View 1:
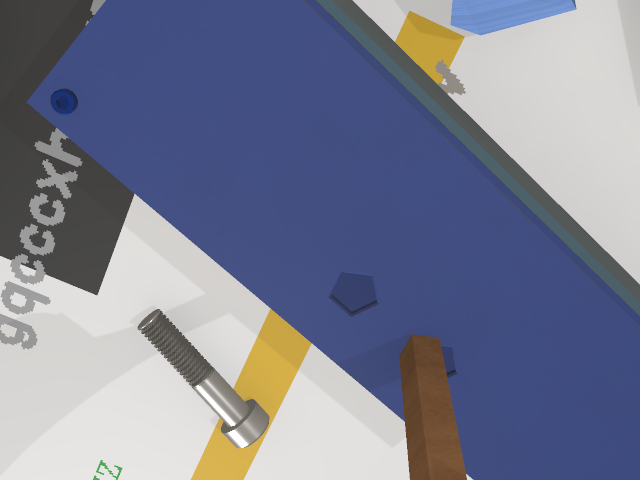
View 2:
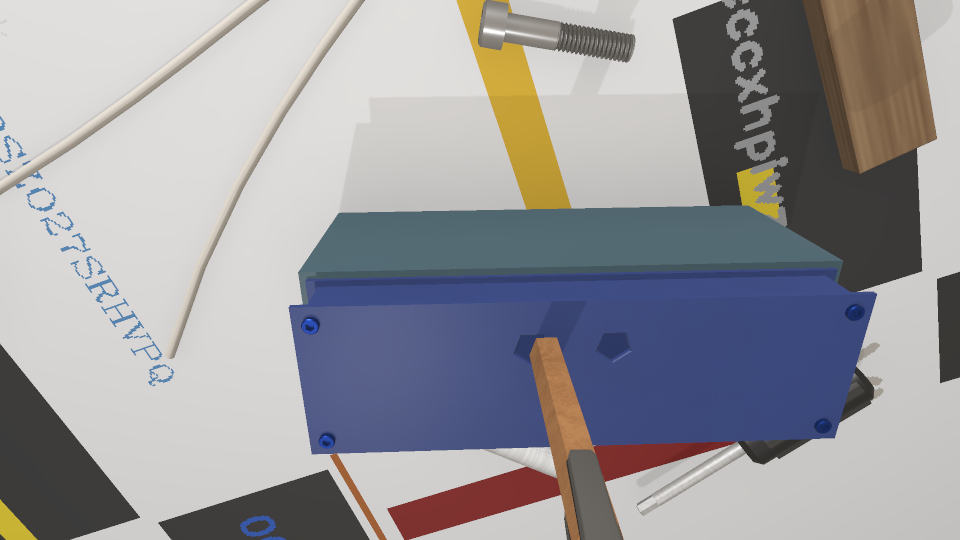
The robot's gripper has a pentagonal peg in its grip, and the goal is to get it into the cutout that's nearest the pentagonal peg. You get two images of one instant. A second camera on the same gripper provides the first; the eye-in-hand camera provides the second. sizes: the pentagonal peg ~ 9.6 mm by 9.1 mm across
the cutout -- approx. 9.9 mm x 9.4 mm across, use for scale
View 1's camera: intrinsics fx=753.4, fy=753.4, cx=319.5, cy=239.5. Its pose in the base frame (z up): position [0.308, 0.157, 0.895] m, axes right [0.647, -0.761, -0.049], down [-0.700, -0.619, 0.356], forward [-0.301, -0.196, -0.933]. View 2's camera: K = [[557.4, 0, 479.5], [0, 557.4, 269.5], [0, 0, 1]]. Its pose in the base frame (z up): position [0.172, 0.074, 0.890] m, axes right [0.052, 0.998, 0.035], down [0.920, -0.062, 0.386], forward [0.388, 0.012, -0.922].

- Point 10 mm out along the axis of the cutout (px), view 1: [439, 388]
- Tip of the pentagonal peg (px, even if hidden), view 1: [422, 351]

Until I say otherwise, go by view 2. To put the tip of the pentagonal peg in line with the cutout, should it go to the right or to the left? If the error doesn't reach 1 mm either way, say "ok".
Left
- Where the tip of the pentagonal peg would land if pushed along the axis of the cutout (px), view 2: [545, 348]
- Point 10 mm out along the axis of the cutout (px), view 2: [536, 367]
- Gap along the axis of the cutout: 0 mm

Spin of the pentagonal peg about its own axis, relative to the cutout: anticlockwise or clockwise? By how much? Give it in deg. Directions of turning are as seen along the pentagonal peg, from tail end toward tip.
0°
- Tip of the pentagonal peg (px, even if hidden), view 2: [545, 349]
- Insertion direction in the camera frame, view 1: [0.05, -0.36, 0.93]
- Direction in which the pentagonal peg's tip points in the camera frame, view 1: [0.05, -0.36, 0.93]
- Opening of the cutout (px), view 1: [434, 363]
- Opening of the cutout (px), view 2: [531, 348]

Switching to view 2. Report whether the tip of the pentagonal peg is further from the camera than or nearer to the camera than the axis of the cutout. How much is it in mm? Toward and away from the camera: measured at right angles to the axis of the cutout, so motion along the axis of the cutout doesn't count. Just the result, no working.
Further, 1 mm

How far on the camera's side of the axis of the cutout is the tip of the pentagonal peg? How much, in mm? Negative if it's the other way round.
-1
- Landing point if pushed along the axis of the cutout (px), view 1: [422, 351]
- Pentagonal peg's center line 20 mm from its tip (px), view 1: [429, 403]
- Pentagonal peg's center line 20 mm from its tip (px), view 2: [557, 388]

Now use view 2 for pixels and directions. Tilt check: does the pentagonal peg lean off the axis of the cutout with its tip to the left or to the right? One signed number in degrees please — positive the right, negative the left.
0

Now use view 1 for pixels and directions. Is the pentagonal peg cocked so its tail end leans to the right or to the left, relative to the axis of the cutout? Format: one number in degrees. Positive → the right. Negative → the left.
0
